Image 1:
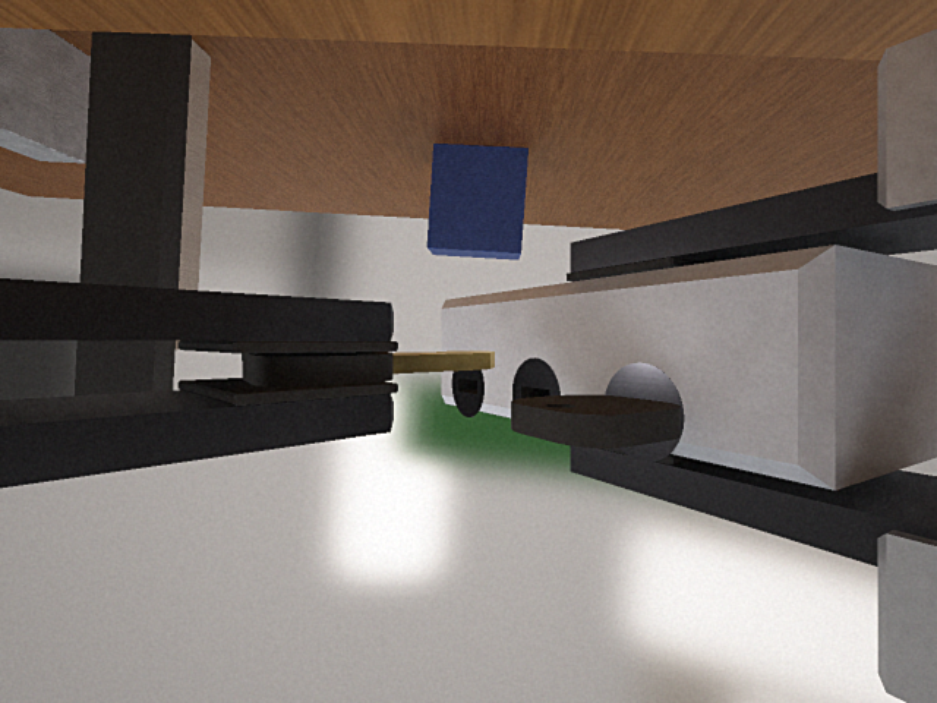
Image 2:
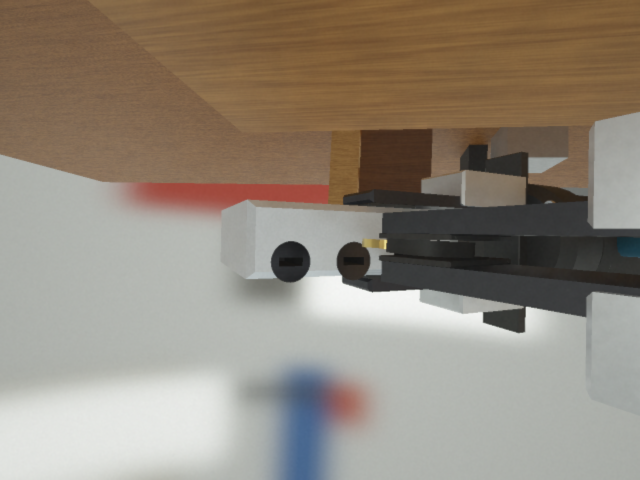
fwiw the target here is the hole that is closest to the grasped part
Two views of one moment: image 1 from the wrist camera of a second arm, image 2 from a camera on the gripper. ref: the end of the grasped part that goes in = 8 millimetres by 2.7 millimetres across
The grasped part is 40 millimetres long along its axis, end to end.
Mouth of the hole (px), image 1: x=535, y=396
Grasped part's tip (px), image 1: x=490, y=359
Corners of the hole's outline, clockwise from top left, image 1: x=521, y=386, x=550, y=389, x=550, y=406, x=521, y=401
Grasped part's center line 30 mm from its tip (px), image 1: x=320, y=365
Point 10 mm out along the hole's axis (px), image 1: x=489, y=399
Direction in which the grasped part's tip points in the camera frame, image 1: [0.83, -0.01, 0.55]
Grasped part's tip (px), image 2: x=365, y=242
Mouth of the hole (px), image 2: x=353, y=260
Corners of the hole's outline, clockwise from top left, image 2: x=343, y=256, x=363, y=256, x=363, y=264, x=343, y=265
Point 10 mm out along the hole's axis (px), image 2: x=367, y=263
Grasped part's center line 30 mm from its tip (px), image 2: x=428, y=247
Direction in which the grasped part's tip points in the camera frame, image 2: [-0.42, -0.01, 0.91]
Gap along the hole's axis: 9.3 mm
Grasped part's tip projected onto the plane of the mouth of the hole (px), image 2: x=352, y=241
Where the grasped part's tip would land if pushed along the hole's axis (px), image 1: x=532, y=358
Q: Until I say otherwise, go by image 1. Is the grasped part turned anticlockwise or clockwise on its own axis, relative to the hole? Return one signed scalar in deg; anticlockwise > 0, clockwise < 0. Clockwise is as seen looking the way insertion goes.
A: -2
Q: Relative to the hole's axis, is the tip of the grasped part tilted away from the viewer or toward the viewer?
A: Away
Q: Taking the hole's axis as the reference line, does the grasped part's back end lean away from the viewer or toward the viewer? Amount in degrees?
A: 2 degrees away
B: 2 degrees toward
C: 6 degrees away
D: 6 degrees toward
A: B
